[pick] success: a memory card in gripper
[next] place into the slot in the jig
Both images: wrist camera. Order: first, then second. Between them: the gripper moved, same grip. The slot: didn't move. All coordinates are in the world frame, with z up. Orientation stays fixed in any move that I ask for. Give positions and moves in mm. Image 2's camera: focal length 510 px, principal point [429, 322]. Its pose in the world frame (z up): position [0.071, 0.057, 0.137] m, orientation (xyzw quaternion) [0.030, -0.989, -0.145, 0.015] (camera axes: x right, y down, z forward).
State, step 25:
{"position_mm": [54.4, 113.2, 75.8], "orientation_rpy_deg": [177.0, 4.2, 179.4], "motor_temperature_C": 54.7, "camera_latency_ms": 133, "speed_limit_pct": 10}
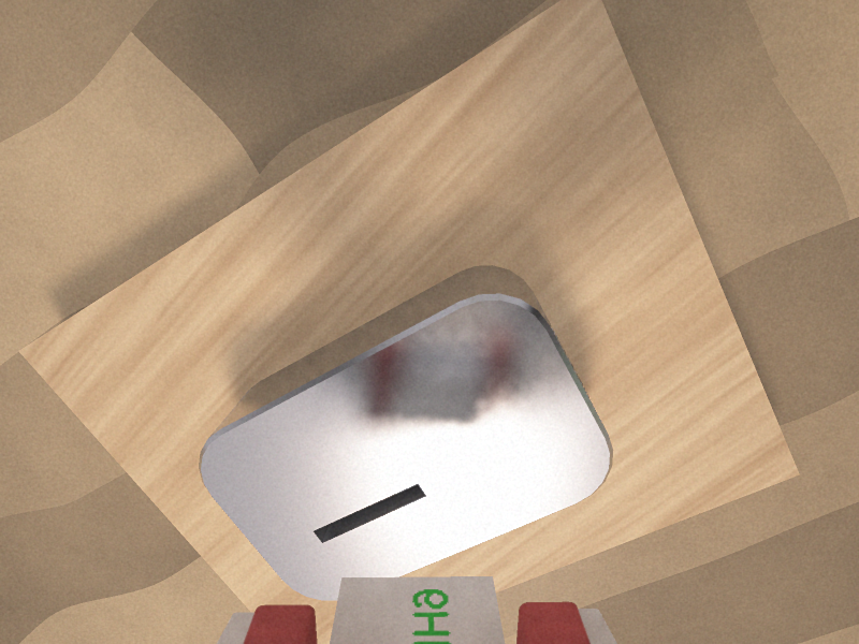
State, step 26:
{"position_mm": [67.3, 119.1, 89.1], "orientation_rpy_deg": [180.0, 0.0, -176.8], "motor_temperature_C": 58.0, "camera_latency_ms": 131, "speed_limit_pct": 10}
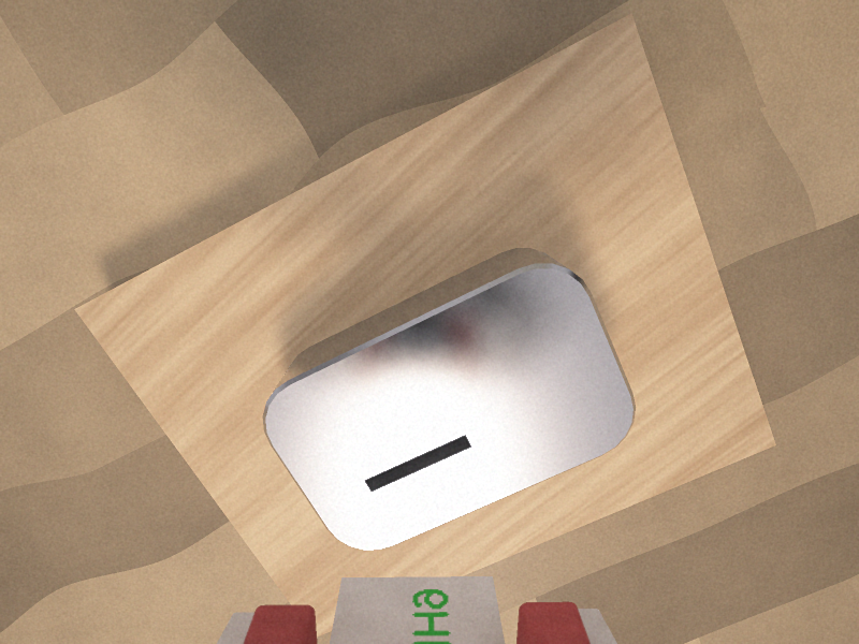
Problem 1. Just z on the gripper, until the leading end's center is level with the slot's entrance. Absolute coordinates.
[67.3, 119.1, 55.2]
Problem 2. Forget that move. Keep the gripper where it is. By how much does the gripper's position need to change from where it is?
[0.0, 0.0, 0.0]
